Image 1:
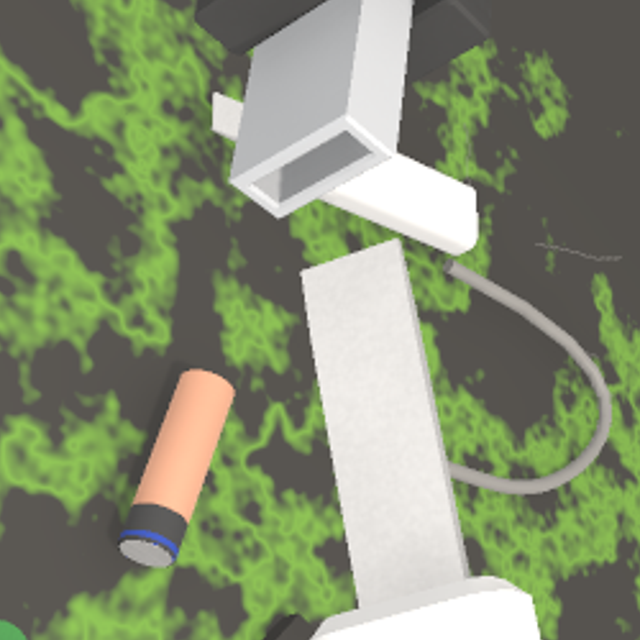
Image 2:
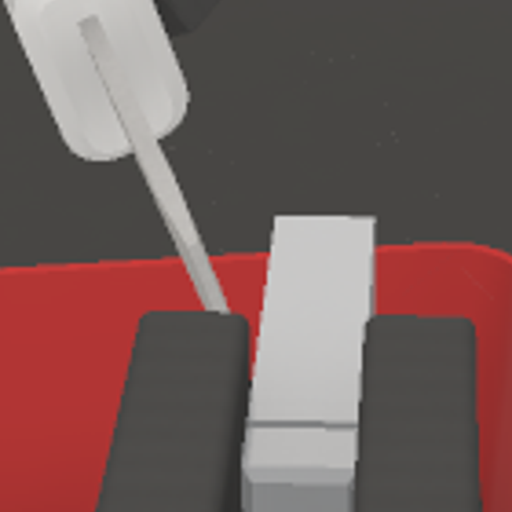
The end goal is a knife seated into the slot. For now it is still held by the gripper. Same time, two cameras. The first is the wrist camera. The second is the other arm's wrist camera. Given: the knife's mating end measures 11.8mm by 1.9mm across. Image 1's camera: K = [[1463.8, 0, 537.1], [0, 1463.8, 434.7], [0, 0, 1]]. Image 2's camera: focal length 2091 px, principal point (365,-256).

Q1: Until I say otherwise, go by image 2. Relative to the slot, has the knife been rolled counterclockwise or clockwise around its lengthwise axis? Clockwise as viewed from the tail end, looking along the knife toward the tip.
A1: Clockwise
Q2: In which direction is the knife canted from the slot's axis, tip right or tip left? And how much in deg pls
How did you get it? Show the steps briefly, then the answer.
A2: Tip at (216,299)
30 mm back along its center line: (128,112)
If it were straight, that would be at (249,107)
The difference has a component of 118.9 px left
At about 10.84 px/mm, that's 118.9 / 10.84 = 11.0 mm
Its tail end leans asin(11.0 / 30) = 22° that way, so its tip points right
=> Right, 22°
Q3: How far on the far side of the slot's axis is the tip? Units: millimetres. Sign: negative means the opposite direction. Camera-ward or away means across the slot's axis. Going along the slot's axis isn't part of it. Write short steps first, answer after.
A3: Image 2: tip at (216,299), slot at (326,310)
Image 1: tip at (350,256), slot at (310,171)
Let g be the gap along the axis, d the offset away from image 2's camera, and s the offset to the right in image 2
s ≈ -8.6 mm
In image 2 it looks 0.1 mm out along the axis: 0.58 g - 0.81 d - 0.04 s = 0.1
In image 1 it looks 8.2 mm out along the axis: 0.75 g + 0.57 d - 0.35 s = 8.2
Solving: g = 4.3 mm, d = 3.4 mm
=> +3.4
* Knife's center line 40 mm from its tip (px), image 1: (418,614)
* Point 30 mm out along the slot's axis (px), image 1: (274,408)
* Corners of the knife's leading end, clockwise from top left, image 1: (300,271), (396,238), (400,240), (304,273)
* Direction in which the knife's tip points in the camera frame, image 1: [-0.21, -0.94, 0.27]
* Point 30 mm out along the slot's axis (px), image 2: (344,111)
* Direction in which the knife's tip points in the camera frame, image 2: [0.33, 0.34, -0.88]
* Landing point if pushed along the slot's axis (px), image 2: (210,332)
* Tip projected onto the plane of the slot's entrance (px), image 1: (354,225)
